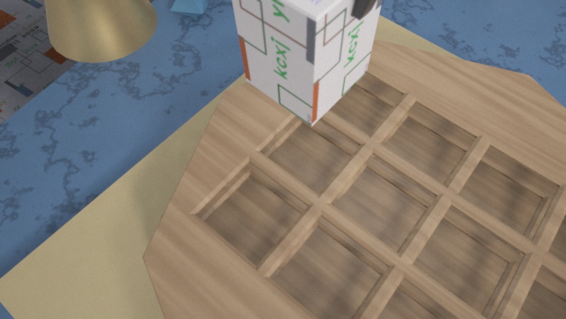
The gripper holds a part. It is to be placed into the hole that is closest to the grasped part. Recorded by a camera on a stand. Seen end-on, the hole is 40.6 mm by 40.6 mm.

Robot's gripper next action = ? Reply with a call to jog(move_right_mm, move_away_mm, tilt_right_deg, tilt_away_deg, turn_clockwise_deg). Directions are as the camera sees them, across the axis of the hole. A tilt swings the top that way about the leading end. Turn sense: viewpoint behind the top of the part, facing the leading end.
jog(7.4, -8.1, 4, 2, -3)
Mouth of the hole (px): (310, 146)
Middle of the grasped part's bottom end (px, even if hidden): (306, 77)
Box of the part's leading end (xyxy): [248, 36, 363, 125]
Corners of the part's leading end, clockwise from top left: (248, 81), (301, 36), (363, 74), (311, 125)
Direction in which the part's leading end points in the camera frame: [0.04, 0.49, 0.87]
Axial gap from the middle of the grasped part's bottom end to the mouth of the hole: 4.5 cm
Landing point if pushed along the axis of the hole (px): (299, 132)
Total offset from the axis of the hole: 1.1 cm
